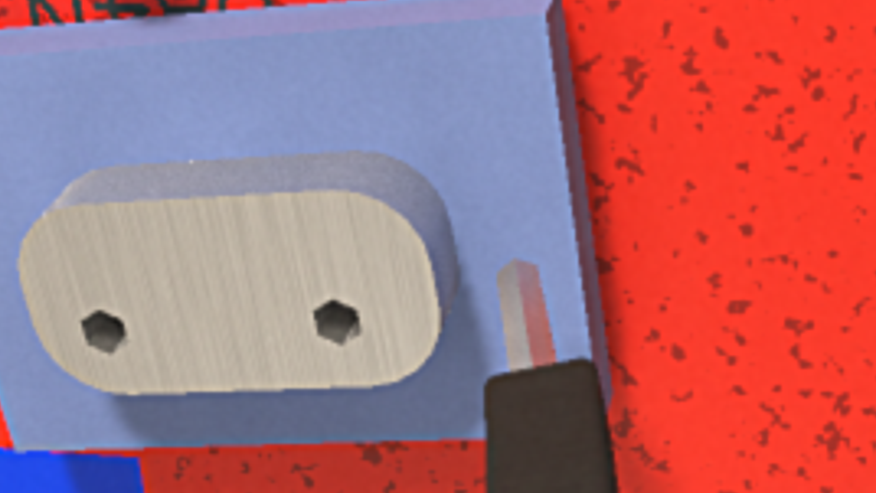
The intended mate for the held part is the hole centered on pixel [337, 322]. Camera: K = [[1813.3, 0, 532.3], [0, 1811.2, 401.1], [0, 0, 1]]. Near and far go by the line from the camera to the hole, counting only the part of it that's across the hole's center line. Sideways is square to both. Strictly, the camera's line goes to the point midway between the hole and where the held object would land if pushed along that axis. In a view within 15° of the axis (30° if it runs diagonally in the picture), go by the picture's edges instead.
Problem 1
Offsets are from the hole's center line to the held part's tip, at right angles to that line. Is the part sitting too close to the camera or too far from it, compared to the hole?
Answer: Too close
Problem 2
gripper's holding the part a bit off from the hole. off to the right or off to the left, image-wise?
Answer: to the right
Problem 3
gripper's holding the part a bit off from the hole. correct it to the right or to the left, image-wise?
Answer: to the left
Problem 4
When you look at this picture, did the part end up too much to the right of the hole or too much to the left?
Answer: right
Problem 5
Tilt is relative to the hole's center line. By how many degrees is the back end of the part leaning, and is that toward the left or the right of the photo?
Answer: 9°, toward the right.
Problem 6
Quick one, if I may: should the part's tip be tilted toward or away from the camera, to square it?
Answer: Toward
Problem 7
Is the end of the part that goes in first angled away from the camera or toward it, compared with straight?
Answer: away
